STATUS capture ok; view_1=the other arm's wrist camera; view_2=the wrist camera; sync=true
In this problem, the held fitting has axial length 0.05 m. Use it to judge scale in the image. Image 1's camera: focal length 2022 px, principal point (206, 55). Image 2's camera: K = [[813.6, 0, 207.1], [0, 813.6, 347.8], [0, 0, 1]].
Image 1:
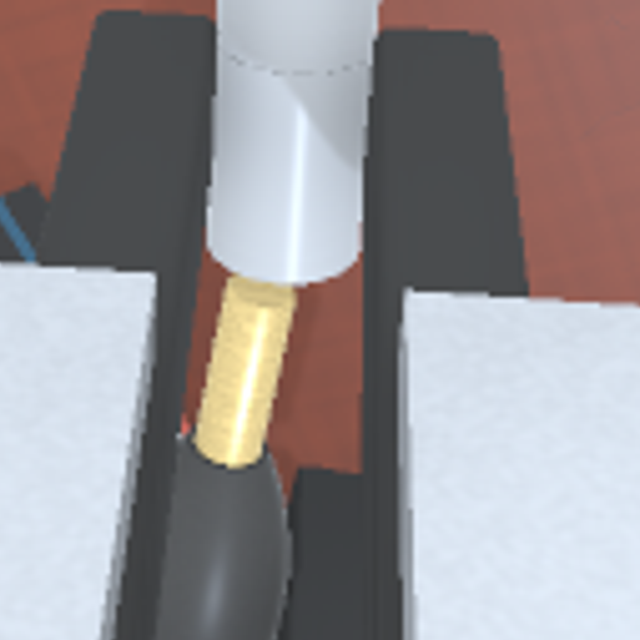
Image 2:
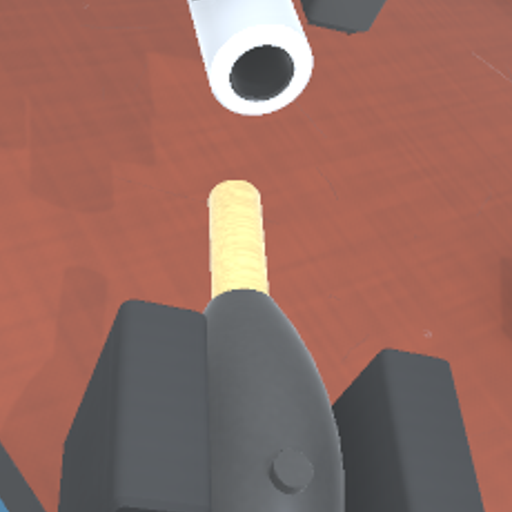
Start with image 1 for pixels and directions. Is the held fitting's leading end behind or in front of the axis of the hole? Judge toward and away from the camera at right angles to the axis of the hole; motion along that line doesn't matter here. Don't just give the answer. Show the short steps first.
Image 1: tip at (261, 288), hole at (282, 248)
Image 2: tip at (234, 198), hole at (262, 74)
Let g be the gap along the axis, d the offset away from image 1's camera, and s the offset to the right in image 1
s ≈ -1.4 mm
In image 1 it looks 3.4 mm out along the axis: 0.87 g - 0.49 d = 3.4
In image 2 it looks 11.3 mm out along the axis: 0.62 g + 0.63 d + 0.48 s = 11.3
Solving: g = 9.4 mm, d = 9.8 mm
Answer: Behind
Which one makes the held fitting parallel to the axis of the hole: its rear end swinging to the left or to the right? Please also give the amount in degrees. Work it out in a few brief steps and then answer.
Tip at (261, 288)
30 mm back along its center line: (200, 569)
If it were straight, that would be at (244, 584)
The difference has a component of 44.7 px to the left
At about 11.34 px/mm, that's 44.7 / 11.34 = 3.9 mm
Its rear end leans asin(3.9 / 30) = 7° that way, so its tip points to the right
Answer: Right, 7 degrees
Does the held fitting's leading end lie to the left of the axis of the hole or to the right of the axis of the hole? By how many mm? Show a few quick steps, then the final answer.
Tip at (261, 288), hole at (282, 248)
Gap along the axis ≈ 9.4 mm
Pushed straight in, it lands at (267, 186)
Its miss has a component of 18.4 px to the left
Scale that way ≈ 12.86 px/mm
Offset = 18.4 / 12.86 = 1.4 mm
Answer: Left, 1.4 mm
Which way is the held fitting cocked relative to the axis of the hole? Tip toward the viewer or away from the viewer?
Toward
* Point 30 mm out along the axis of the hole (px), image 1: (262, 570)
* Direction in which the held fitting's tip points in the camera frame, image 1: [0.17, -0.88, -0.44]
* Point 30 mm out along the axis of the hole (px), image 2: (329, 281)
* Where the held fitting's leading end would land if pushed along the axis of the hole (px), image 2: (219, 142)
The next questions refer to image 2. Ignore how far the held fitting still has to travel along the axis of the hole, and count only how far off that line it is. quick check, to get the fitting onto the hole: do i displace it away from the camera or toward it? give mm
toward the camera, 7.4 mm
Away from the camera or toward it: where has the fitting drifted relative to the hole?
Away from it
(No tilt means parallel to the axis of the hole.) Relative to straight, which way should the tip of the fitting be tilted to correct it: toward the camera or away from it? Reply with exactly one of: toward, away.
toward
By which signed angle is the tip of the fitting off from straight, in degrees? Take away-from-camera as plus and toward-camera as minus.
+2°
